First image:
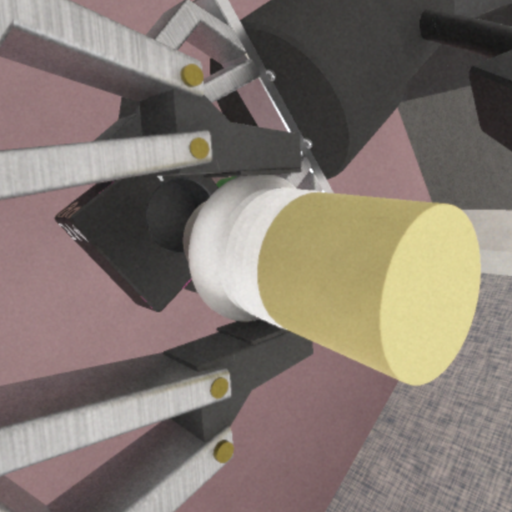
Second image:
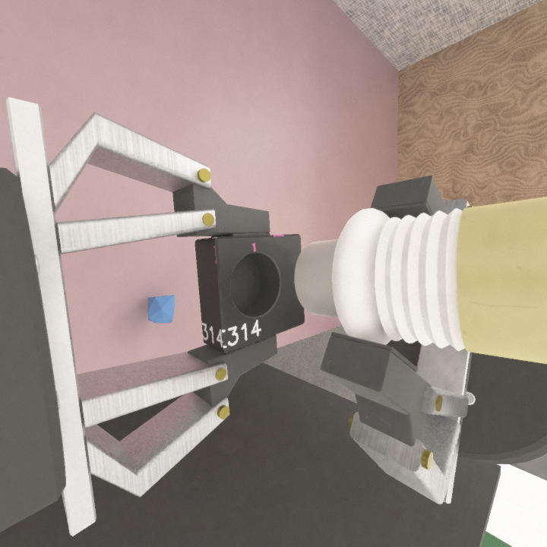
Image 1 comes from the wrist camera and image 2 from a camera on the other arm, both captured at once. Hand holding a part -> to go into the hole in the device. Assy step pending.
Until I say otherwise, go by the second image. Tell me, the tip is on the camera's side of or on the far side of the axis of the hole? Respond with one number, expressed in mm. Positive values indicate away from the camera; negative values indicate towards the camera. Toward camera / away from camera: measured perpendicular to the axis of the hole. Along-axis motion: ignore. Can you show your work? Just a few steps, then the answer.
The second image: tip at [315, 278], hole at [257, 284]
The first image: tip at [219, 237], hole at [183, 215]
Let g be the gap along the axis, d the offset away from the second image's camera, and s the offset downward in the second image
s ≈ -4.6 mm
In the second image it looks 19.9 mm out along the axis: 0.65 g + 0.76 d + 0.02 s = 19.9
In the first image it looks 10.9 mm out along the axis: 0.49 g - 0.75 d - 0.45 s = 10.9
Solving: g = 25.2 mm, d = 4.7 mm
Answer: +4.7
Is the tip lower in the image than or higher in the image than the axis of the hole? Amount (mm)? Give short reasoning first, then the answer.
Tip at [315, 278], hole at [257, 284]
Gap along the axis ≈ 25.4 mm
Pushed straight in, it lands at [267, 274]
Its miss has a component of 11.1 px up in the image
Scale that way ≈ 2.4 px/mm
Offset = 11.1 / 2.4 = 4.6 mm
Answer: higher, 4.6 mm
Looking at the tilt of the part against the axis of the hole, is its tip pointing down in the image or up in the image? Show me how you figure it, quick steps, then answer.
Tip at [315, 278]
50 mm back along its center line: [502, 279]
If it were straight, that would be at [500, 291]
The difference has a component of 12.7 px up in the image
At about 4.5 px/mm, that's 12.7 / 4.5 = 2.8 mm
Its tail end leans asin(2.8 / 50) = 3° that way, so its tip points down in the image
Answer: down
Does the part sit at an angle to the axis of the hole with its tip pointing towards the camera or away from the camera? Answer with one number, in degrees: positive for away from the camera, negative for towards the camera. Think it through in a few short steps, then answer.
If it were straight, the part would be seen about 52° from end-on
It's seen about 57° from end-on
Its tail end leans 57 - 52 = 5° away from the camera, so its tip points towards the camera
Answer: -5
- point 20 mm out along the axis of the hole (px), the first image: [214, 216]
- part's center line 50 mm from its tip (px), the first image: [332, 266]
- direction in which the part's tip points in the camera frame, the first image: [-0.69, -0.10, 0.72]
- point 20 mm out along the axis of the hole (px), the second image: [294, 289]
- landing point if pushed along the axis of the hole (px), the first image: [178, 233]
